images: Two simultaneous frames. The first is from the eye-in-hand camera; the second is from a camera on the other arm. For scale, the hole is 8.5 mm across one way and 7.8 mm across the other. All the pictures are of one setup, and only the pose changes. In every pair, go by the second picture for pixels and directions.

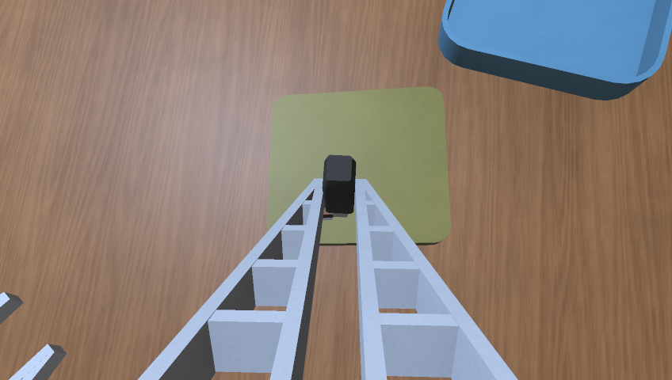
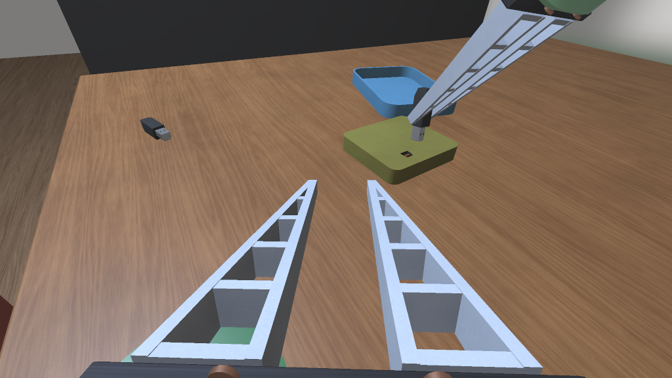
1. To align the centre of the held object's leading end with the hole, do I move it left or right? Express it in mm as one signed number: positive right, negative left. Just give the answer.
-5.7

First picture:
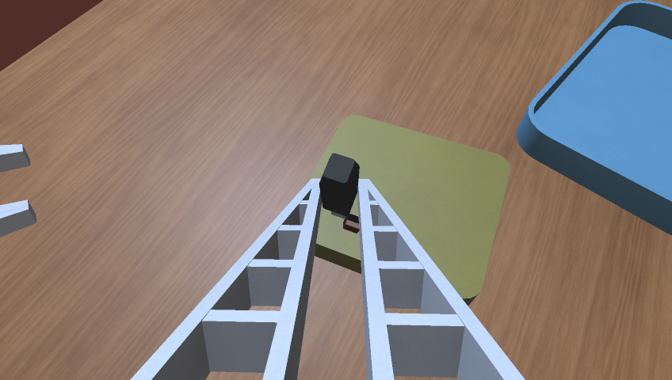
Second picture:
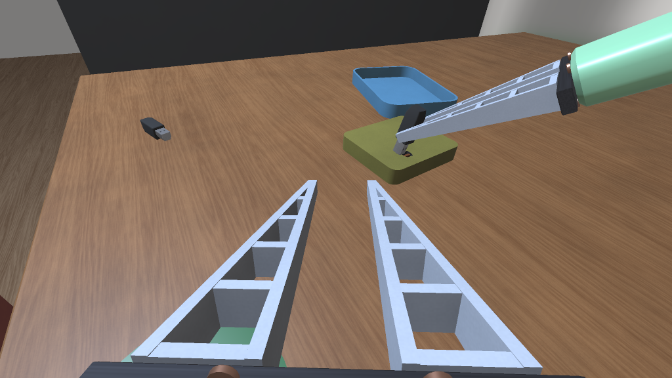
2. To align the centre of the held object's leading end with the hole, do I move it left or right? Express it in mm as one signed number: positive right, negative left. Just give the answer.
6.7

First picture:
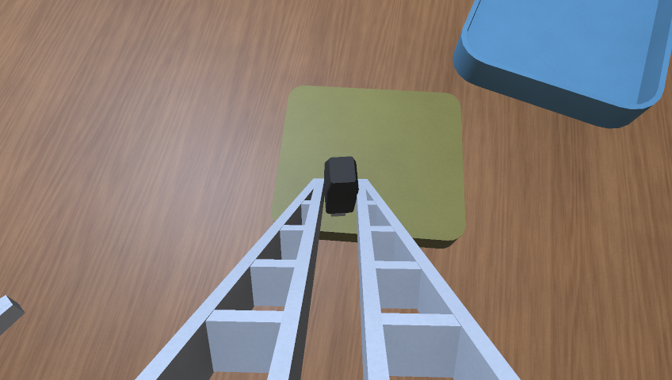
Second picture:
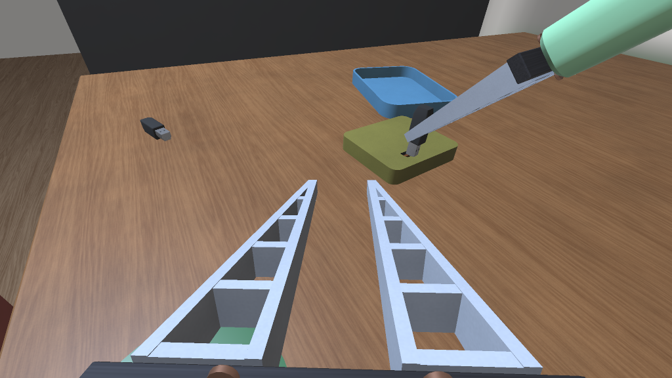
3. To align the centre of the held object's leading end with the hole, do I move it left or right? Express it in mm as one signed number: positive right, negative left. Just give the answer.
-4.1

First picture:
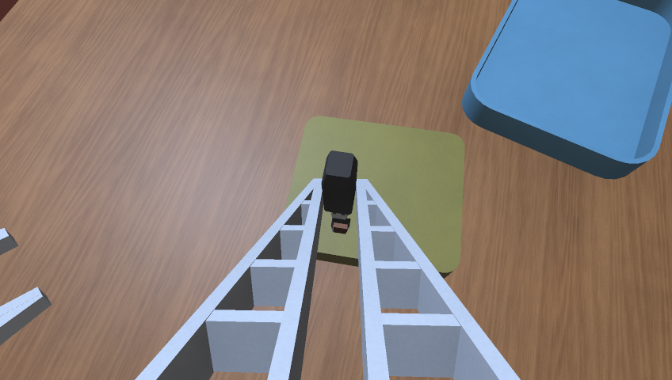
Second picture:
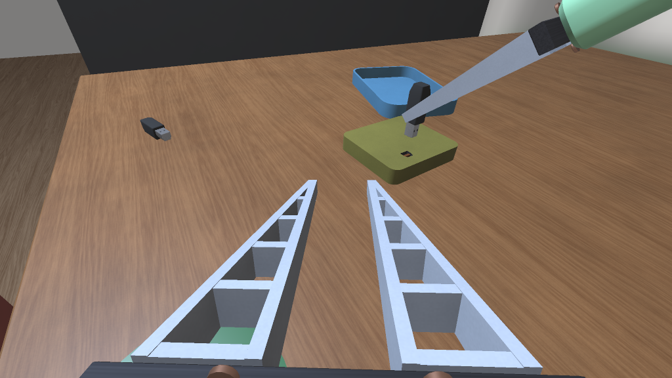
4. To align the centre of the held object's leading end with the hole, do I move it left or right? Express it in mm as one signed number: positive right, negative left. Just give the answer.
0.1
